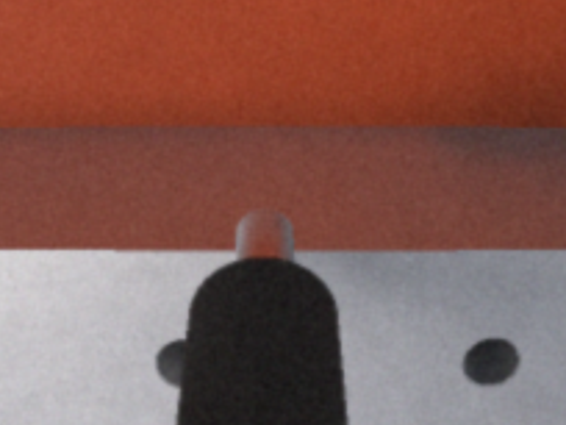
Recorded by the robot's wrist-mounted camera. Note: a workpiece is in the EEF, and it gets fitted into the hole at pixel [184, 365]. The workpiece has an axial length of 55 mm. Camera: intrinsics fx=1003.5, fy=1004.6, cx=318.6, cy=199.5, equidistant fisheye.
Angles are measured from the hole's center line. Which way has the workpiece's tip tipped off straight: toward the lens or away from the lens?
Toward the lens, by 5.5°.

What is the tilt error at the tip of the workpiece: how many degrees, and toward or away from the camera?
5.5° toward the camera

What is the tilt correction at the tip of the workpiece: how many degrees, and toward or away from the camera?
5.5° away from the camera

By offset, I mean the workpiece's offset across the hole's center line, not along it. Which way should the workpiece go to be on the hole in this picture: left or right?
left

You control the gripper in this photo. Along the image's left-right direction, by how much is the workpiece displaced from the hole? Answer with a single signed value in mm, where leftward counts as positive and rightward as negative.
-6.1 mm

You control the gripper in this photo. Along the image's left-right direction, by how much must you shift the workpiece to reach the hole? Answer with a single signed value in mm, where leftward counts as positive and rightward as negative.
+6.1 mm

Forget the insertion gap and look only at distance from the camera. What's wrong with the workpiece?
Too close to the camera.

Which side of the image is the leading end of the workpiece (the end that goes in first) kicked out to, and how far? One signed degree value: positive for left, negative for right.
1.8°

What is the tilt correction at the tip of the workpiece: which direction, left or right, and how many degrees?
Right, 1.8°

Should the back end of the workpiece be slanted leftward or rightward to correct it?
It should be slanted leftward.
